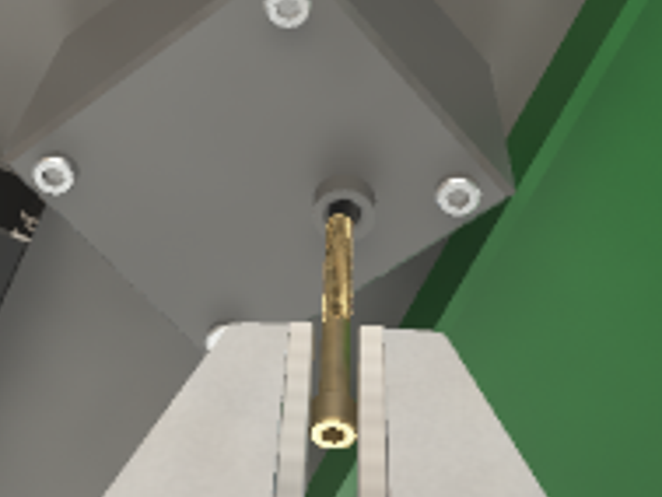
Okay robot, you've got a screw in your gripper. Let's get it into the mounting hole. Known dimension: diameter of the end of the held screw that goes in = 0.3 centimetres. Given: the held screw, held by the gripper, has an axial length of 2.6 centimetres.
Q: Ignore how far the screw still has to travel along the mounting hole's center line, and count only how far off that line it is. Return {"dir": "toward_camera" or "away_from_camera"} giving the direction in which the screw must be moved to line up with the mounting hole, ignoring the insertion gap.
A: {"dir": "away_from_camera"}
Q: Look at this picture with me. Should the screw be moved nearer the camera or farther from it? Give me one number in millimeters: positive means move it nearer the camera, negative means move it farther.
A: -10 mm
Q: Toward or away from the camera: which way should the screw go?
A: Away from the camera
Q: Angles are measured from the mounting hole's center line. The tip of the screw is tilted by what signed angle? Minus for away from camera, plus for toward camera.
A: +10°
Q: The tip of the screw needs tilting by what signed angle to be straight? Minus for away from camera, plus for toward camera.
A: -10°
